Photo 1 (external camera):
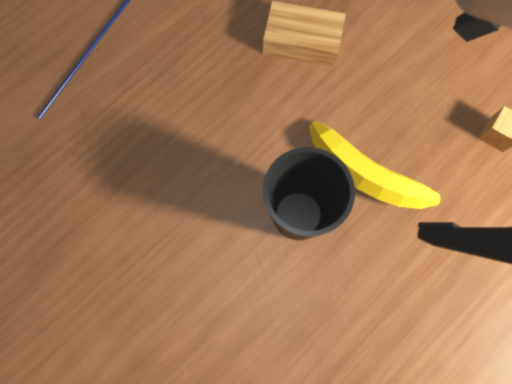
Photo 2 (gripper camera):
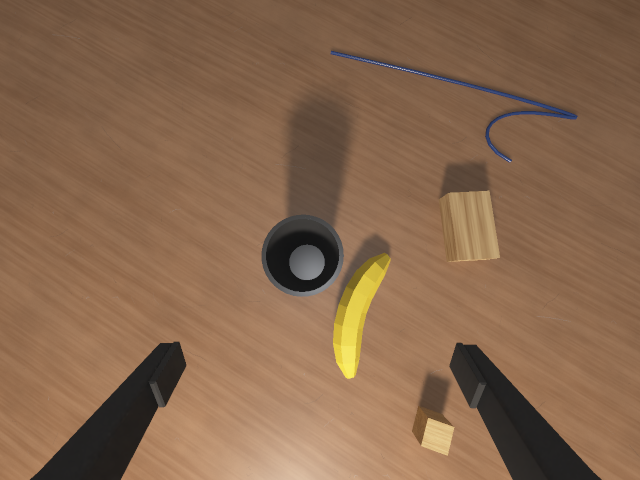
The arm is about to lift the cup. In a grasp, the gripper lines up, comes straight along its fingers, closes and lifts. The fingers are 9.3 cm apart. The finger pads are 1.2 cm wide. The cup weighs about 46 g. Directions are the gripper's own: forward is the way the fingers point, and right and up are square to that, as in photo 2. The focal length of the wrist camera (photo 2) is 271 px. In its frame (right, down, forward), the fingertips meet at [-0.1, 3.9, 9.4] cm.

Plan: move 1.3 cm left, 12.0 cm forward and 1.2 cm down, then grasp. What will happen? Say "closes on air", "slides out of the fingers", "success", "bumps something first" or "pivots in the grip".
slides out of the fingers
